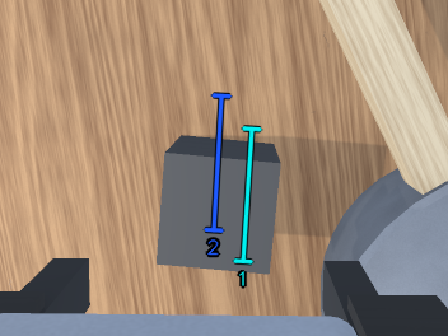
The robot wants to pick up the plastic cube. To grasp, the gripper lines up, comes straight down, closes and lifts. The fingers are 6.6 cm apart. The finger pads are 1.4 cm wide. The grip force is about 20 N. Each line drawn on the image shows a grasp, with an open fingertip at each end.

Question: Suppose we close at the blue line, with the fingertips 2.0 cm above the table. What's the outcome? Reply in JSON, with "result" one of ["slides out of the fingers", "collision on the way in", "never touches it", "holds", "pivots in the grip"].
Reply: {"result": "collision on the way in"}
